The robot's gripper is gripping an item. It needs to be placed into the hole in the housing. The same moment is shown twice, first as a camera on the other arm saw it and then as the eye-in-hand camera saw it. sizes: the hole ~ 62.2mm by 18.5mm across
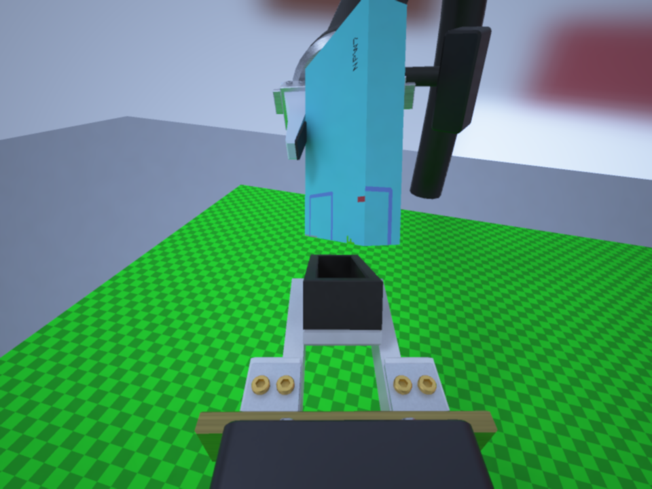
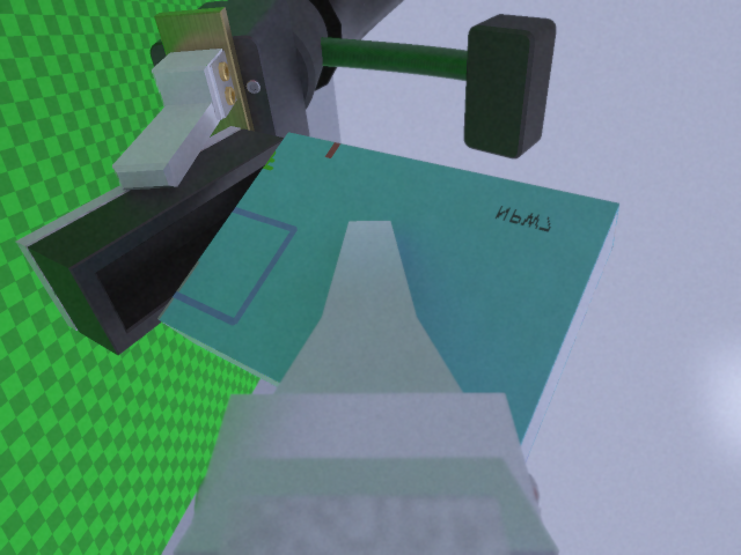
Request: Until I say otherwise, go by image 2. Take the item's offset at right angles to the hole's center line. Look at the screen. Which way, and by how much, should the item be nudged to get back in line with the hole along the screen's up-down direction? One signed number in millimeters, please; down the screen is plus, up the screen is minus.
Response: +3 mm
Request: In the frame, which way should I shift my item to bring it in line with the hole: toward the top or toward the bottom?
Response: bottom
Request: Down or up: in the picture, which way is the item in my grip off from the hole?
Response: up
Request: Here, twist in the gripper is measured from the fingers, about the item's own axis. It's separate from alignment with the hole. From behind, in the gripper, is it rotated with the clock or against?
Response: against
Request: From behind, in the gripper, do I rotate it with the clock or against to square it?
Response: with
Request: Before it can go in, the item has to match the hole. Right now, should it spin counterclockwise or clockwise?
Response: clockwise
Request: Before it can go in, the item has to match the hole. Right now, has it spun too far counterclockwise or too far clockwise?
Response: counterclockwise
